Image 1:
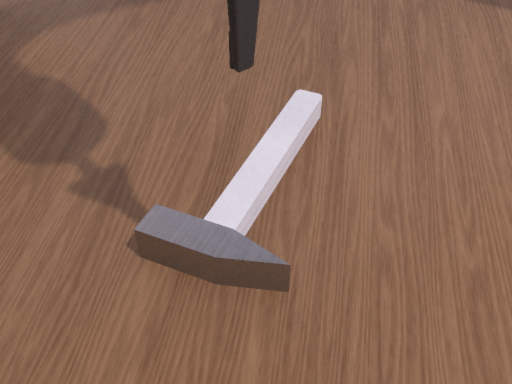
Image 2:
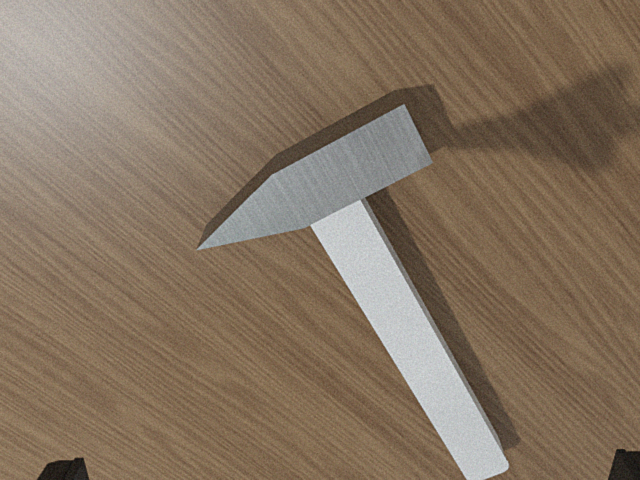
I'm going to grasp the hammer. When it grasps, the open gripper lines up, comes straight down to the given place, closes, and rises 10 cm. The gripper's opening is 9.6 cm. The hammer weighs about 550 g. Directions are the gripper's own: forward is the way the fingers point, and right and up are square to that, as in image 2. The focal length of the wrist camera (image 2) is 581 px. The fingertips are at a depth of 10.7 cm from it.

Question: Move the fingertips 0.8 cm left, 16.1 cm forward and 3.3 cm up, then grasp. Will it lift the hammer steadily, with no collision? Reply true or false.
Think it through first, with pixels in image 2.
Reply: Open fingertips: (192, 99) and (427, 95)
Their height above the table: 1.5 cm
Way in: clear.
The fingers overlap it by 1.3 cm from their tips.
They only catch its edge, so the first finger pushes it aside.
Answer: false

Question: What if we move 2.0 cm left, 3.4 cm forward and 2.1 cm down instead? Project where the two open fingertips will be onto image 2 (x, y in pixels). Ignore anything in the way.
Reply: (72, 428) and (453, 422)
